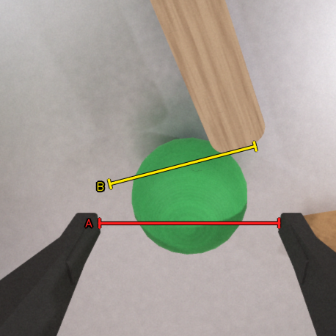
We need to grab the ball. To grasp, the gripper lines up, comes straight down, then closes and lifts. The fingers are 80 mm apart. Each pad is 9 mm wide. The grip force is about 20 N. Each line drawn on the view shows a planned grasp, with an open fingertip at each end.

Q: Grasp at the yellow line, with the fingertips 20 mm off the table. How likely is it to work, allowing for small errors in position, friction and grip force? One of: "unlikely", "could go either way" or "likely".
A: likely
